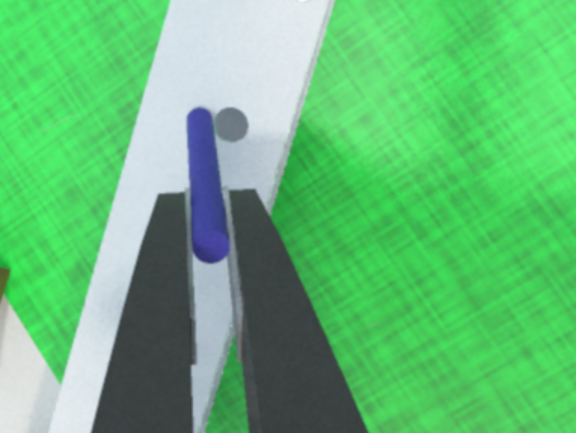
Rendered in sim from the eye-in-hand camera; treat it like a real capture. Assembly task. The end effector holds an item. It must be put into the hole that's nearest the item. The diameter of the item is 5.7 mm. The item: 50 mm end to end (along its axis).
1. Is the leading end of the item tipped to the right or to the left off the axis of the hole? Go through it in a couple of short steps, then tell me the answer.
Leading end at (199,119)
50 mm back along its center line: (210,246)
If it were straight, that would be at (119,165)
The difference has a component of 84.7 px to the right
At about 6.31 px/mm, that's 84.7 / 6.31 = 13.4 mm
Its tail end leans asin(13.4 / 50) = 16° that way, so its leading end points to the left
Final answer: left
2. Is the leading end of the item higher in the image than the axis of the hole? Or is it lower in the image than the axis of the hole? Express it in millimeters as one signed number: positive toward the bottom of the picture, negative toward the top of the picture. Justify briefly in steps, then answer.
Leading end at (199,119), hole at (230,125)
Gap along the axis ≈ 1.2 mm
Pushed straight in, it lands at (200,119)
Its miss has a component of 4.9 px toward the top of the picture
Scale that way ≈ 4.67 px/mm
Offset = 4.9 / 4.67 = 1.0 mm
Final answer: -1.0
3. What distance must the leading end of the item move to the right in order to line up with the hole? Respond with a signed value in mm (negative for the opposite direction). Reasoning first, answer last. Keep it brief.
Leading end at (199,119), hole at (230,125)
Gap along the axis ≈ 1.2 mm
Pushed straight in, it lands at (200,119)
Its miss has a component of 30.1 px to the left
Scale that way ≈ 4.56 px/mm
Offset = 30.1 / 4.56 = 6.6 mm
Final answer: +6.6
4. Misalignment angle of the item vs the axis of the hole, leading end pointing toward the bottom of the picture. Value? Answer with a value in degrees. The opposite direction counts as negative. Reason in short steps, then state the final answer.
Leading end at (199,119)
50 mm back along its center line: (210,246)
If it were straight, that would be at (119,165)
The difference has a component of 81.7 px toward the bottom of the picture
At about 6.52 px/mm, that's 81.7 / 6.52 = 12.5 mm
Its tail end leans asin(12.5 / 50) = 14° that way, so its leading end points toward the top of the picture
Final answer: -14
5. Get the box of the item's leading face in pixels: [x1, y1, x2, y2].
[186, 107, 212, 132]
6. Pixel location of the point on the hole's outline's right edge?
(248,125)
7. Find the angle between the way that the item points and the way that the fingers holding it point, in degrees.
10 degrees
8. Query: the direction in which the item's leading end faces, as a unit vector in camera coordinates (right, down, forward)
[-0.06, -0.27, 0.96]
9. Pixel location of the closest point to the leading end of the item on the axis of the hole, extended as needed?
(229,125)
